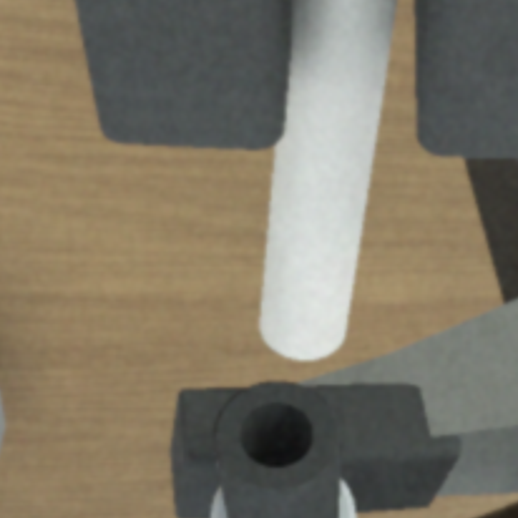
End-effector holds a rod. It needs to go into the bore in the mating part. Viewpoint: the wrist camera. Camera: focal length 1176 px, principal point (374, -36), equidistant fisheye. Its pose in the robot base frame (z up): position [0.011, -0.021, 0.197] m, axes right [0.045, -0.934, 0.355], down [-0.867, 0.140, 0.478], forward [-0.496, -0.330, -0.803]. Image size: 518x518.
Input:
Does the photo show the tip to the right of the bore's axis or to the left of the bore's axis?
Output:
Right
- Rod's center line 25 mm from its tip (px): (341, 18)
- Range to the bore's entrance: 9.7 cm
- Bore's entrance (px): (276, 434)
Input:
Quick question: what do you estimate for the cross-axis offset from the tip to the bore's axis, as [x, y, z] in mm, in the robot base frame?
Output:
[0.1, 2.0, -1.3]
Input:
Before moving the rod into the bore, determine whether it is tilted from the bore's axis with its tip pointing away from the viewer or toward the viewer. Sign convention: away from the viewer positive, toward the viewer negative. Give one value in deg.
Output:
-10.8
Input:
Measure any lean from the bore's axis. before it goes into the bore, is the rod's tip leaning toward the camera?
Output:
yes
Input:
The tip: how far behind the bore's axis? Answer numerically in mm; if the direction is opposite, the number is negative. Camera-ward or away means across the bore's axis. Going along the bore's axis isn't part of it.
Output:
-0.7
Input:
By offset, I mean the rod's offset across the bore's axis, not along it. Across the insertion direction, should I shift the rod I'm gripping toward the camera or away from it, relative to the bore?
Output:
I should shift it away from the camera.
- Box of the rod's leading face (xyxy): [260, 296, 344, 359]
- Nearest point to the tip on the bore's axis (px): (268, 319)
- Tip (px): (302, 327)
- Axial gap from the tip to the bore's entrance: 18.8 mm
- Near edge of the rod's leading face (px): (305, 359)
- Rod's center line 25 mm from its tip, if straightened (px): (297, 77)
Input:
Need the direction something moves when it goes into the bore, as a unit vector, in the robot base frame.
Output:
[-0.98, -0.08, -0.20]
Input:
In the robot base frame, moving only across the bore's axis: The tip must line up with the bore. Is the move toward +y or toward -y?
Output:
+y
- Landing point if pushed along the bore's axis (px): (305, 441)
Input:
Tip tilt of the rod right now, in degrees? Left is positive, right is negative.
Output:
+5.8°
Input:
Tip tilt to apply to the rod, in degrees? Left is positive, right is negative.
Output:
-5.8°
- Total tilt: 12.3°
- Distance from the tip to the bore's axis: 2.4 mm
